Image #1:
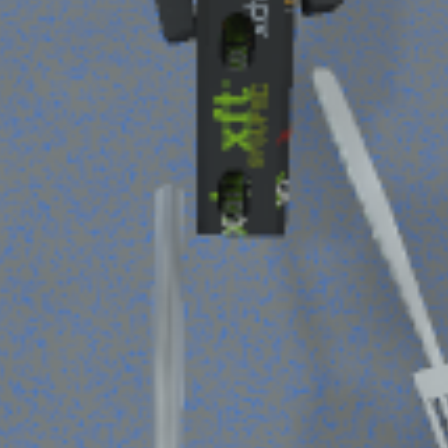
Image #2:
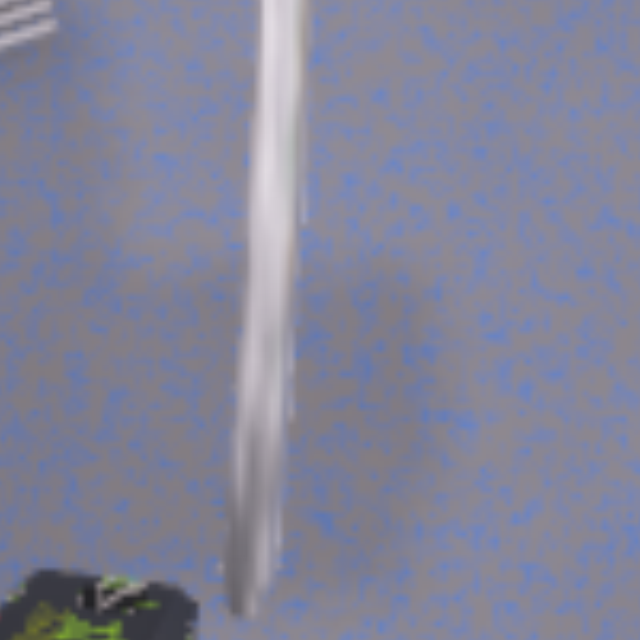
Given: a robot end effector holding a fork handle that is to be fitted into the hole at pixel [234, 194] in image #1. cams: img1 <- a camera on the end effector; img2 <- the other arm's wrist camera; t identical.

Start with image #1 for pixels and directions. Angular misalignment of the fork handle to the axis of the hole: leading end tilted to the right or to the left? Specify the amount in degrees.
2 degrees left
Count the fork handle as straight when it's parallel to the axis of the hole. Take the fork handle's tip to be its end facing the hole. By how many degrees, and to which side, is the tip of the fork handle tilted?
2° to the left
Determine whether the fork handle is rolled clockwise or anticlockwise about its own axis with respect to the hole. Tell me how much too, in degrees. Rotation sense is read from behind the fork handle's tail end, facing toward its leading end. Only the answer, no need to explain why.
1 degree clockwise
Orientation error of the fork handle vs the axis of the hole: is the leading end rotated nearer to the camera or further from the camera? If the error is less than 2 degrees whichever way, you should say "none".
none
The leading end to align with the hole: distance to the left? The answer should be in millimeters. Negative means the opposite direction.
-12.1
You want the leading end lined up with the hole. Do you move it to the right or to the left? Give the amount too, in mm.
12.1 mm right
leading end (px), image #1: (169, 197)
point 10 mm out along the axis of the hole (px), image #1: (234, 222)
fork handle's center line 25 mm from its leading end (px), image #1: (168, 268)
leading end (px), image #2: (247, 610)
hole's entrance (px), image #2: (112, 597)
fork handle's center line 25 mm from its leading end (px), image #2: (267, 332)
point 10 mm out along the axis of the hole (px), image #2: (123, 489)
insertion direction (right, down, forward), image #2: [-0.09, 0.99, 0.05]
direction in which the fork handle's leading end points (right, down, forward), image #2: [-0.05, 1.00, 0.06]
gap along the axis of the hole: 0.2 mm
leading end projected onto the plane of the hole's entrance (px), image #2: (246, 612)
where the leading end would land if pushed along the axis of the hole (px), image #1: (169, 196)
